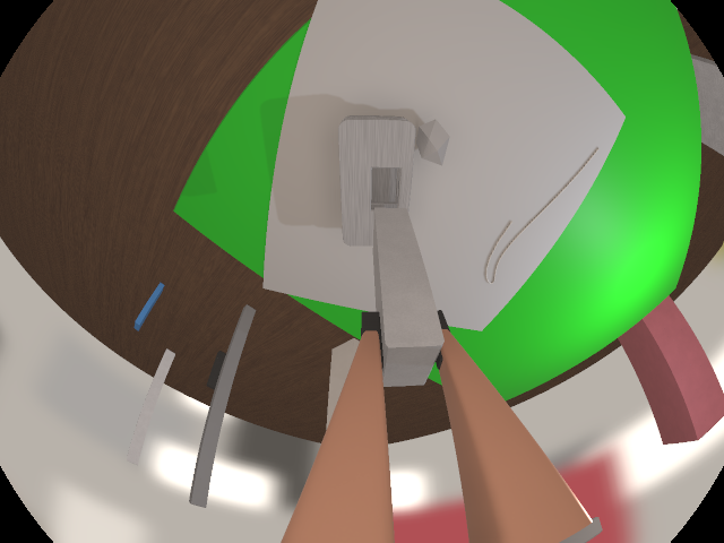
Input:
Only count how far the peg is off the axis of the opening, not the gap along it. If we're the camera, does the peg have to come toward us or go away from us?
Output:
toward us
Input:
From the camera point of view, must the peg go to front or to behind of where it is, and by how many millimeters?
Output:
To front, 15.0 mm
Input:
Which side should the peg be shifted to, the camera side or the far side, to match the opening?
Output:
The camera side, 15.0 mm.
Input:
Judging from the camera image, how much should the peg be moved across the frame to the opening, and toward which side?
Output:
3.1 mm toward the right
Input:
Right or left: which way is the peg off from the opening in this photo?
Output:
It's off to the left.
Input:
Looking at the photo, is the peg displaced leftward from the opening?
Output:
Yes
